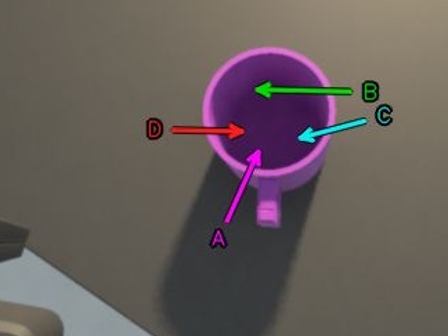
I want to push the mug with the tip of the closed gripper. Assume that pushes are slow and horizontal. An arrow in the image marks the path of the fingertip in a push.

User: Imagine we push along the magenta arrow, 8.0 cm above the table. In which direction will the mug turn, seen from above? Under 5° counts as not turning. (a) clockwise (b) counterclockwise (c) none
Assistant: c
